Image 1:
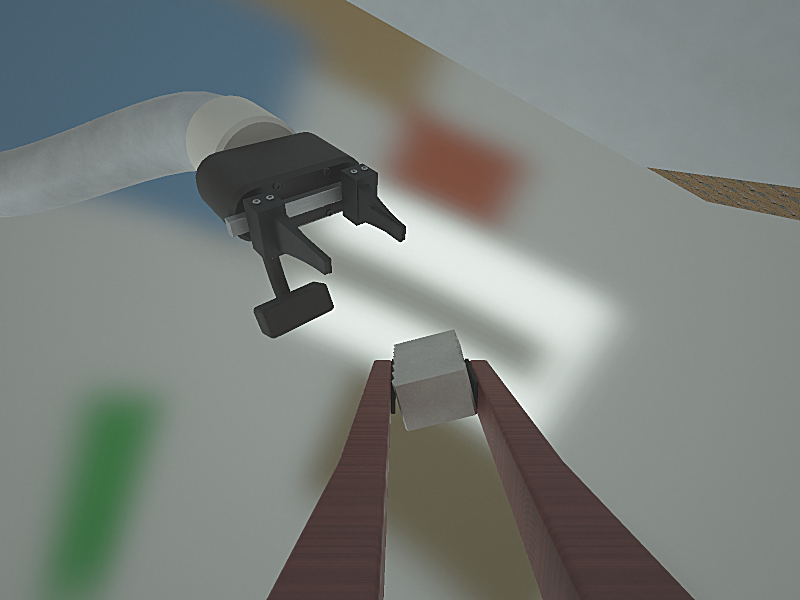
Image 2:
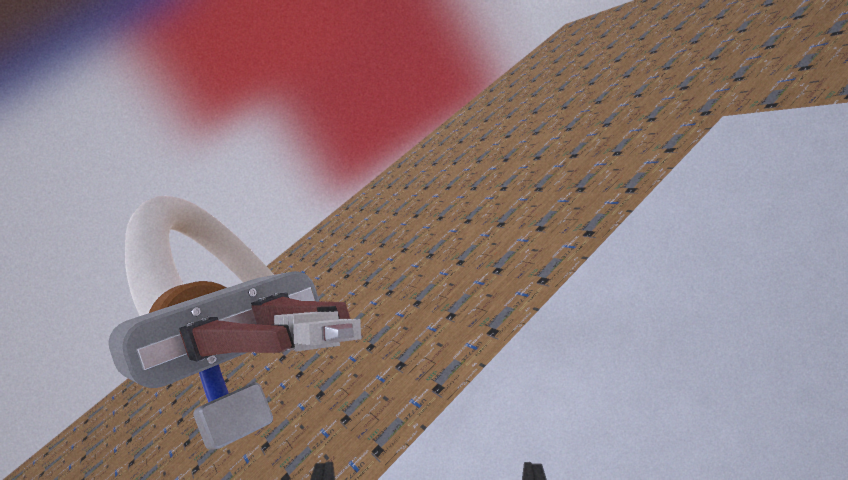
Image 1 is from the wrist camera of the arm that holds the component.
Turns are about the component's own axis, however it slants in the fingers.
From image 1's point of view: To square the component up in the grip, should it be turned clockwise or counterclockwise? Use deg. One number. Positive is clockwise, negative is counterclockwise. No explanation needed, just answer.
15

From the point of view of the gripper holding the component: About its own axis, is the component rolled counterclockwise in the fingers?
Yes
